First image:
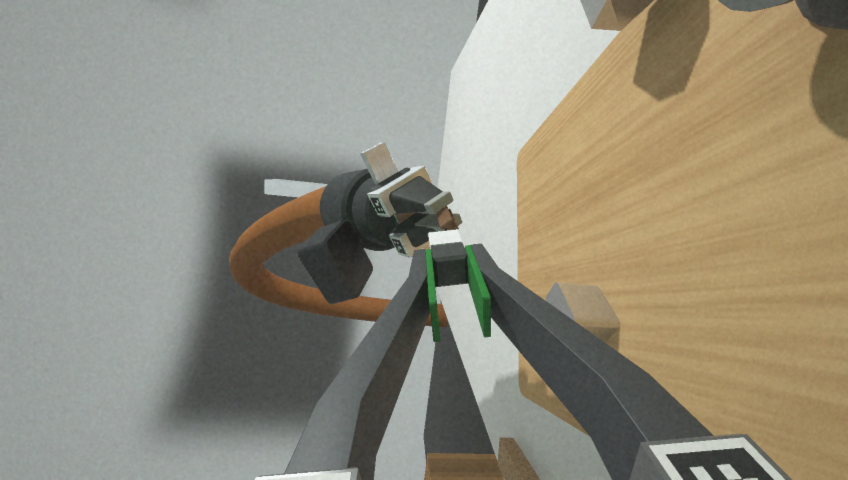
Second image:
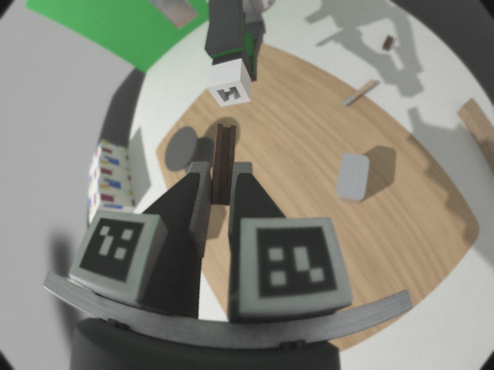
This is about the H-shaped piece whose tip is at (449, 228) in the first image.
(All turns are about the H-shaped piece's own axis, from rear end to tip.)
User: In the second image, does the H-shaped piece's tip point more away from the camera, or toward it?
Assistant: Away

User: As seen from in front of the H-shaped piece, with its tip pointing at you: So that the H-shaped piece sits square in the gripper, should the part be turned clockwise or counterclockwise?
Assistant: Clockwise

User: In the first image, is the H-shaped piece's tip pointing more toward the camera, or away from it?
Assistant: Toward
